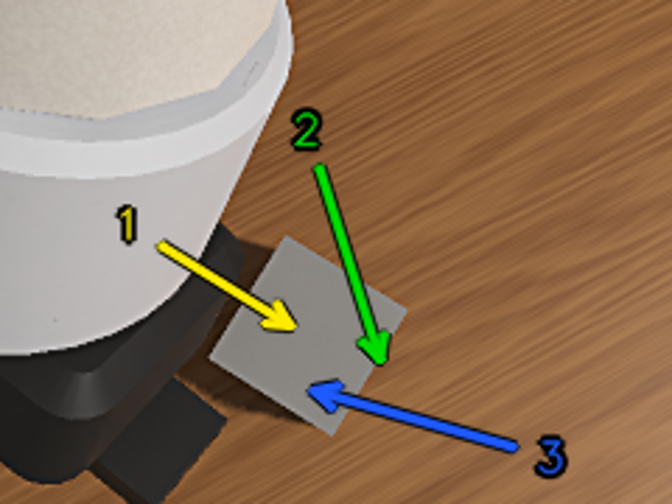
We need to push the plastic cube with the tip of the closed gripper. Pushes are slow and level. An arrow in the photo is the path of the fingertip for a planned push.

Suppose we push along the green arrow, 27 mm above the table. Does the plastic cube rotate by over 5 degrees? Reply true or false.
true
